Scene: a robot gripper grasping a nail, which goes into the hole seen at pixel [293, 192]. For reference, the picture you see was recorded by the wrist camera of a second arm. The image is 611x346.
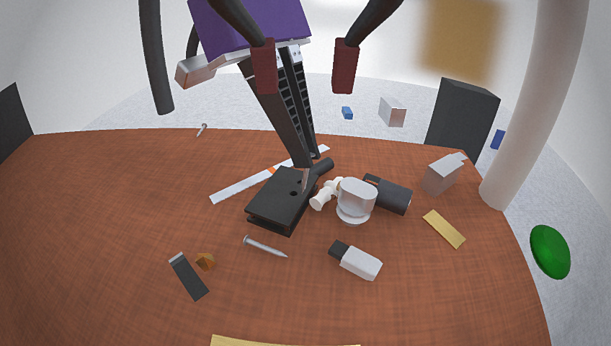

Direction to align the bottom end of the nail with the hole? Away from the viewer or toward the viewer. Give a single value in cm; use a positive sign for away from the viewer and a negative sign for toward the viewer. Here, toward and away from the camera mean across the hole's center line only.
+0.80

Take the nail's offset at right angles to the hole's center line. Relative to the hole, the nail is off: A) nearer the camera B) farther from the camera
A

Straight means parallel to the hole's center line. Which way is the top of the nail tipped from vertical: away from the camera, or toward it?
away

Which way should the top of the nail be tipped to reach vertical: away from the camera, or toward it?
toward

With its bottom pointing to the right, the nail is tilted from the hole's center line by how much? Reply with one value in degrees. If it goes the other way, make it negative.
-10

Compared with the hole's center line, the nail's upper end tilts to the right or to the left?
Right

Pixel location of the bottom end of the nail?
(301, 194)

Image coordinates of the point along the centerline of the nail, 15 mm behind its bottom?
(304, 181)

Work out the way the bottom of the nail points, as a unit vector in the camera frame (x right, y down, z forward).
[-0.17, 0.90, 0.40]

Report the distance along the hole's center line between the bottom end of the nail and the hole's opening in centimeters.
0.55 cm

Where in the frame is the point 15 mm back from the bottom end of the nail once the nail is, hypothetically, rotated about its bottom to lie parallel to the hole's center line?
(301, 183)

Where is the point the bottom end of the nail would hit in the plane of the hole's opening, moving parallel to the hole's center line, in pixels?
(301, 197)
